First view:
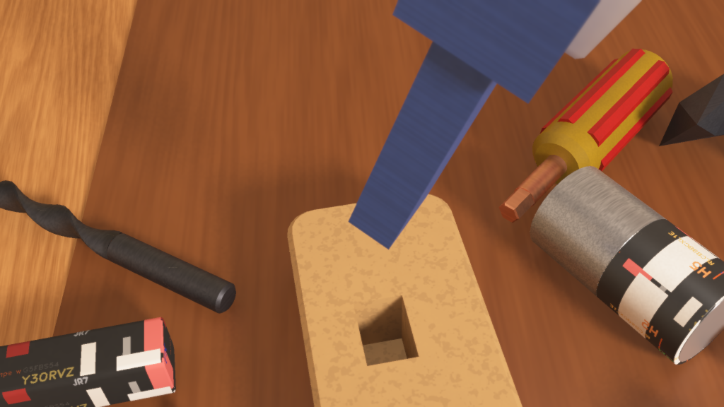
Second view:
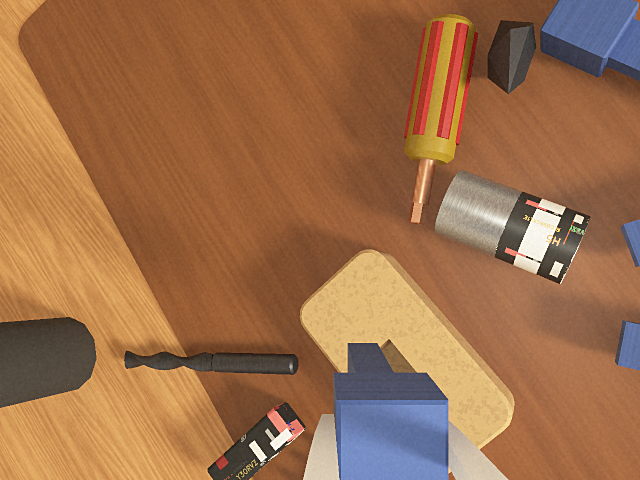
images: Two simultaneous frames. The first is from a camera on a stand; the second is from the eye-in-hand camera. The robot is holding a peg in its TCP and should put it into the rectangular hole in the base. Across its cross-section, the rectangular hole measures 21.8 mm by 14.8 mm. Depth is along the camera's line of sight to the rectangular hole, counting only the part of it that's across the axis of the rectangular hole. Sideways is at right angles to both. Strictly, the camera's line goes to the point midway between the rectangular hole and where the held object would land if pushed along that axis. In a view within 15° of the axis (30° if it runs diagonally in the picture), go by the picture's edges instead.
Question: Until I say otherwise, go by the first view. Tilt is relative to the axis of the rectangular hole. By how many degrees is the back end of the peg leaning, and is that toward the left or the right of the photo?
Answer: 15.1°, toward the right.
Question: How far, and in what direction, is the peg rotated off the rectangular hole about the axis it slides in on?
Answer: 41.7 degrees clockwise
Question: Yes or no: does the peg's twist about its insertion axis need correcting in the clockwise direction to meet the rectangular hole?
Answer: No
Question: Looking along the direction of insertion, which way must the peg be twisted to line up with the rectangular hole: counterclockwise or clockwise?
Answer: counterclockwise
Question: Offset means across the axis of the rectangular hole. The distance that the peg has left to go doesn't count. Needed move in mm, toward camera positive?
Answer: 6 mm
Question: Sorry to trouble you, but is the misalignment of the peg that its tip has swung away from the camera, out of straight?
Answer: Yes
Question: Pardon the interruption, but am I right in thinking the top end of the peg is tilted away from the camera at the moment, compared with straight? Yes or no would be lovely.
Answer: No
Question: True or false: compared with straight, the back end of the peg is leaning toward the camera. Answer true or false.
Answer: true
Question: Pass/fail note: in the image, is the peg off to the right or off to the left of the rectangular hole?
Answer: Off to the right
